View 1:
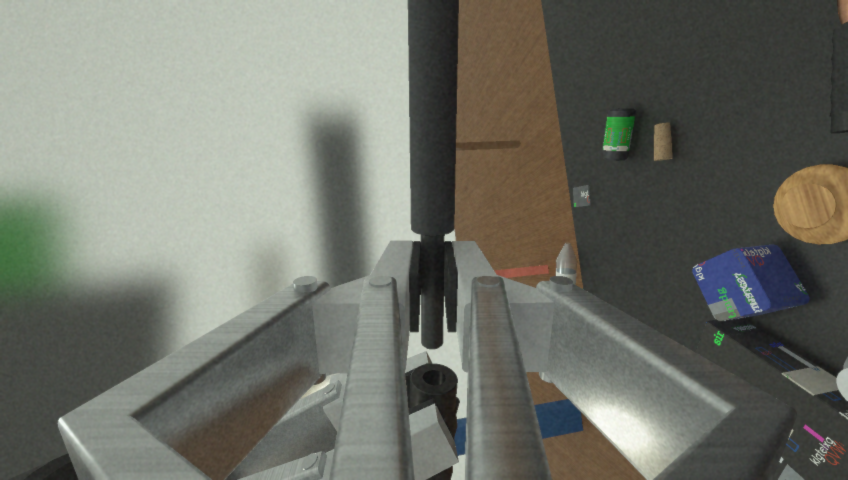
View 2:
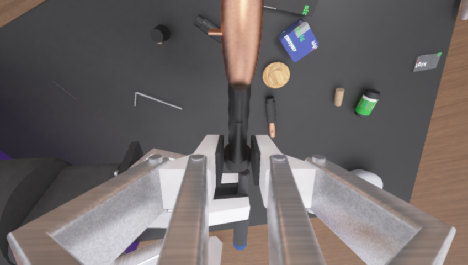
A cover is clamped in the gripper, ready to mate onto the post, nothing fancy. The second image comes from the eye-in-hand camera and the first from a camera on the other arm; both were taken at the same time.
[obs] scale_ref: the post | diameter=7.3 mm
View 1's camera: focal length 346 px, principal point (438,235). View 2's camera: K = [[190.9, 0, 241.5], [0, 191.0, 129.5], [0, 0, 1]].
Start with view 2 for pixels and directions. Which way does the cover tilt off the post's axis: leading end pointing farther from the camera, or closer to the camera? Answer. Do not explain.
Farther
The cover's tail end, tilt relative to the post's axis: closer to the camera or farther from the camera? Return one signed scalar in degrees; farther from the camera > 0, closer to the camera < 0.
-3
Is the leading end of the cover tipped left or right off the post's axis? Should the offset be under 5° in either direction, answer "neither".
neither
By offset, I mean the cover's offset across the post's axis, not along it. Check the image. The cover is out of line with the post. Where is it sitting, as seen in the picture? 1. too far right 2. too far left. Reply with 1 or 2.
2
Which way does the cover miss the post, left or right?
left
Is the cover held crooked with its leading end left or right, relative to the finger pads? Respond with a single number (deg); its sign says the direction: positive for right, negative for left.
-1
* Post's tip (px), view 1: (432,344)
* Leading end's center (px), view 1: (434,377)
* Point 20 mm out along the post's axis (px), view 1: (432,396)
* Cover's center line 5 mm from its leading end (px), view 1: (433,390)
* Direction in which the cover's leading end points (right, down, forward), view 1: [0.07, -0.96, -0.26]
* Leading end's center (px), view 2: (237,161)
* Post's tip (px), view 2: (244,171)
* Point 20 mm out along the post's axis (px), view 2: (245,148)
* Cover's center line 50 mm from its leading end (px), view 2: (239,85)
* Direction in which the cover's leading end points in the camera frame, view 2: [-0.04, 0.74, 0.67]
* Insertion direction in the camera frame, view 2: [-0.03, 0.77, 0.63]
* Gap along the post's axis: 9 mm
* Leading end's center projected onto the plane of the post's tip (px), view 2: (236,171)
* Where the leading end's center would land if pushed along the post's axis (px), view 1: (434,352)
